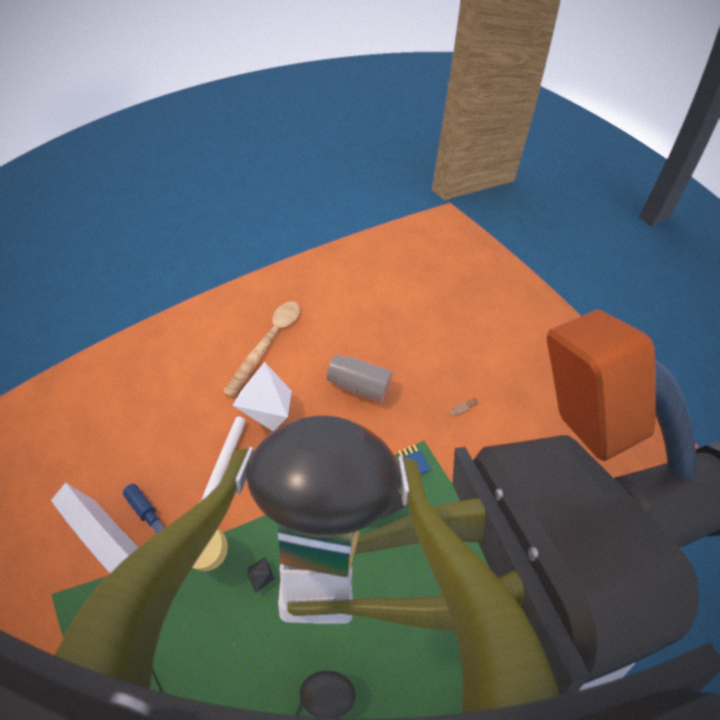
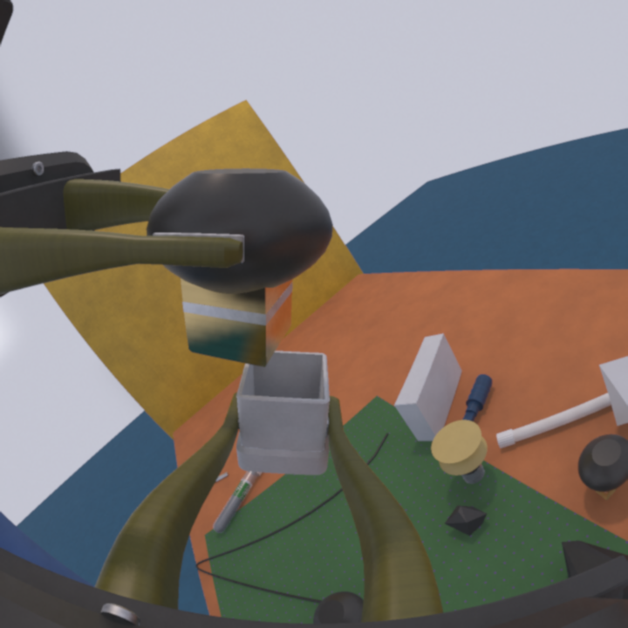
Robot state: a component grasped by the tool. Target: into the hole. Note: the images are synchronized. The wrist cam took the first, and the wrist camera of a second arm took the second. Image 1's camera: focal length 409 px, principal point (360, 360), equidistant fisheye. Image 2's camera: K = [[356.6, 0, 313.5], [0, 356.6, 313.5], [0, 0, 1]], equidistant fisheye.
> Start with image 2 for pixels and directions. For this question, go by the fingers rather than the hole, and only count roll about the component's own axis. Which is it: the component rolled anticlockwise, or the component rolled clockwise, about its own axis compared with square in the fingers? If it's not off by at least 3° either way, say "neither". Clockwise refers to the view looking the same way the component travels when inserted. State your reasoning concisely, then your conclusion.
Across its tip, its midline runs from (209, 334) to (277, 346)
Square in the fingers, that would run from (207, 337) to (279, 343)
So it's rolled about 10° clockwise
=> Clockwise
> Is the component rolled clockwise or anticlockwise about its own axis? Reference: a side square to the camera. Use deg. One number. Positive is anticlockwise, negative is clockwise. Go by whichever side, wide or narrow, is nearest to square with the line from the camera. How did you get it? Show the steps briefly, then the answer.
Across its tip, its midline runs from (209, 334) to (277, 346)
Square to the camera, that would run from (205, 341) to (279, 338)
So it's rolled about 24° clockwise
=> -24
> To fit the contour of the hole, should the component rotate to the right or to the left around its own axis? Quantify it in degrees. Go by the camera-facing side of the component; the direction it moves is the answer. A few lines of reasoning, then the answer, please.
Across its tip, its midline runs from (209, 334) to (277, 346)
Matched to the hole, that would run from (206, 338) to (279, 342)
So it's rolled about 13° to the left
=> Right, 13°
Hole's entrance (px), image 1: (316, 548)
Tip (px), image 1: (321, 549)
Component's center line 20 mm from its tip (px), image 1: (323, 500)
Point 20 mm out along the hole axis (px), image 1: (317, 504)
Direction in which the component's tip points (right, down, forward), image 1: [-0.07, 0.95, 0.32]
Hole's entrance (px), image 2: (285, 373)
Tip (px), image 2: (242, 340)
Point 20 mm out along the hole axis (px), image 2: (287, 306)
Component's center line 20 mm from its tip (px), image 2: (239, 264)
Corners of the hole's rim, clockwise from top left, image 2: (252, 351), (322, 354), (324, 399), (241, 394)
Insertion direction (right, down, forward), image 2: [-0.06, 0.90, 0.43]
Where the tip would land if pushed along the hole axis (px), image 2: (244, 374)
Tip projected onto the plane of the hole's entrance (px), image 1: (321, 572)
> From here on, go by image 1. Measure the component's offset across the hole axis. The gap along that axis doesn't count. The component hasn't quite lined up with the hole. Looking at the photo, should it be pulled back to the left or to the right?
It should be pulled back to the left.
